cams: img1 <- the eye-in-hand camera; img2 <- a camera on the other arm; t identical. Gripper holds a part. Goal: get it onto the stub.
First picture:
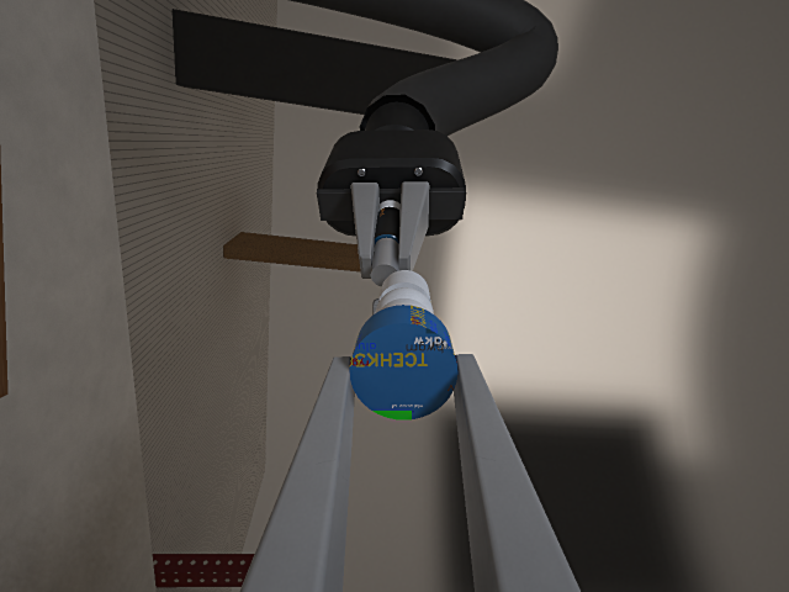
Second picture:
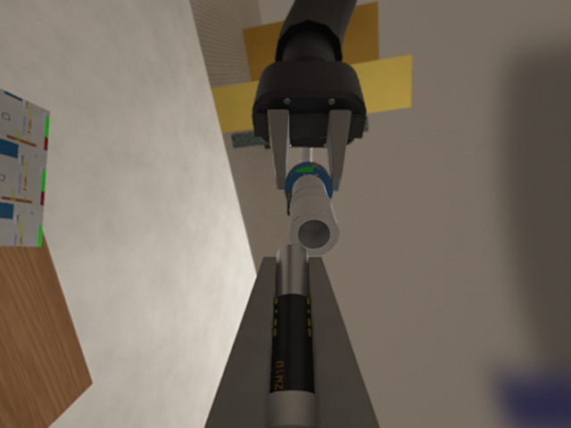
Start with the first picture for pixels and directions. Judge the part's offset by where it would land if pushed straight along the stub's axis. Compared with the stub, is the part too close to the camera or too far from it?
Too far

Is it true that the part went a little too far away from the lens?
Yes

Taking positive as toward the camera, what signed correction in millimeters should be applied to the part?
+4.2 mm

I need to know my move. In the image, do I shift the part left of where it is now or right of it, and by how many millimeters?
Left of it, 10.1 mm

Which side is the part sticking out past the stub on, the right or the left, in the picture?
right

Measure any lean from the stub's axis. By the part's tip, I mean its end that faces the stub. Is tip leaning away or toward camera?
away

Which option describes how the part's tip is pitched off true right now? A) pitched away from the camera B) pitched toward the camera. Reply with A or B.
A
